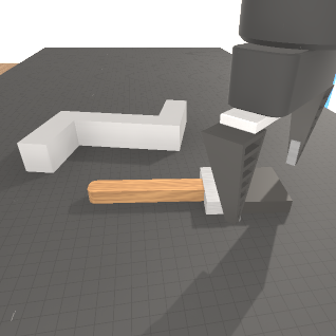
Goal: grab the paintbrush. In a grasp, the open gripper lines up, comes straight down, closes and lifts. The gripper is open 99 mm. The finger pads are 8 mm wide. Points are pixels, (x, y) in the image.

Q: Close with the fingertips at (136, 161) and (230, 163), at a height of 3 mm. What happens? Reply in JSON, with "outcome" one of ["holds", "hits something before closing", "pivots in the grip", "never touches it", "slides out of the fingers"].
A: {"outcome": "never touches it"}
